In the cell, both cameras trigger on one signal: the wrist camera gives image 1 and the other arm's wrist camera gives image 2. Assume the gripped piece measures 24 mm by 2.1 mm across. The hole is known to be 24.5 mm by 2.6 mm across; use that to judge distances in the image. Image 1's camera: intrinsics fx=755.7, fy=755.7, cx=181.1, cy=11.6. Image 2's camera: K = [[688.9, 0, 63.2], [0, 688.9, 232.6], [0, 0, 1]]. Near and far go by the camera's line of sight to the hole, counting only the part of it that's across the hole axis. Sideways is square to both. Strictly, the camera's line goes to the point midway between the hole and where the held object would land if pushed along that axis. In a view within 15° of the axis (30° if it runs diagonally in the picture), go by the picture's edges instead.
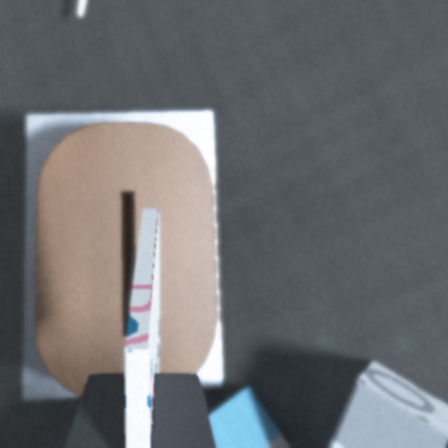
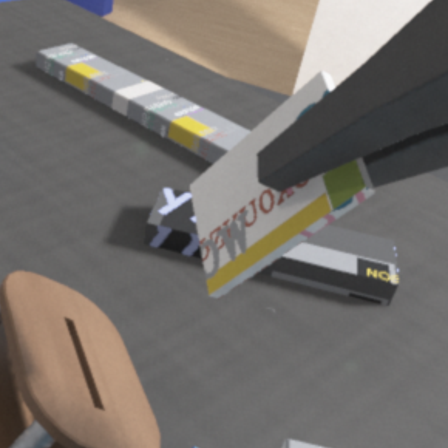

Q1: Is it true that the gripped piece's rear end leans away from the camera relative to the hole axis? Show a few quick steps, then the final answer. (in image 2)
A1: If it were straight, the gripped piece would be seen about 76° from end-on
It's seen about 55° from end-on
Its rear end leans 76 - 55 = 21° towards the camera, so its leading end points away from the camera
Answer: no

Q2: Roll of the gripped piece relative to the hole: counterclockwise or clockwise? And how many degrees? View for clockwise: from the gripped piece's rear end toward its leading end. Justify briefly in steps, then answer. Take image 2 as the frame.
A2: Across its leading end, its midline runs from (193, 187) to (213, 297)
Matched to the hole, that would run from (193, 187) to (213, 297)
So it's rolled about 0°
Answer: 0 degrees

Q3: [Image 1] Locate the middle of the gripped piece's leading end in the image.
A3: (151, 295)

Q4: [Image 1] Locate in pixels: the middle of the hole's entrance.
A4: (128, 262)

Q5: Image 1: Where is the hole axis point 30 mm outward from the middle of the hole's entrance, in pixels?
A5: (142, 283)

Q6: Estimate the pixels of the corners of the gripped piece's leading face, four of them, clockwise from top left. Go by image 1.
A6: (142, 208), (159, 208), (159, 378), (144, 378)

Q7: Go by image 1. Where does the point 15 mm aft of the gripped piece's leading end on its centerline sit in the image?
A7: (146, 362)

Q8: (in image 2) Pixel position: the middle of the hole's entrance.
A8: (83, 360)

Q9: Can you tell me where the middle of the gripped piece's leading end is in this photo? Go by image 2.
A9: (202, 239)

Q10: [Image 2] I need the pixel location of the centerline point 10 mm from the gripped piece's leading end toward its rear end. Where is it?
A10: (241, 208)

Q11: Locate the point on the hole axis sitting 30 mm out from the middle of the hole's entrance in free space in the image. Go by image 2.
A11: (182, 251)

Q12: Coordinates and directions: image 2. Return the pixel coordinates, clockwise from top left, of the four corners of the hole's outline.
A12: (63, 316), (73, 320), (105, 411), (94, 407)

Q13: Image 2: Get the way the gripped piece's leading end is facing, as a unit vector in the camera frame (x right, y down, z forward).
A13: [-0.52, 0.52, 0.68]

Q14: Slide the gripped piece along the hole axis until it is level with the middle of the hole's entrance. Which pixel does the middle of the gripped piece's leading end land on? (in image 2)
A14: (87, 365)

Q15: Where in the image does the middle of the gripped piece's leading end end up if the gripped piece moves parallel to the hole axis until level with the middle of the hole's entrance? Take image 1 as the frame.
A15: (133, 267)
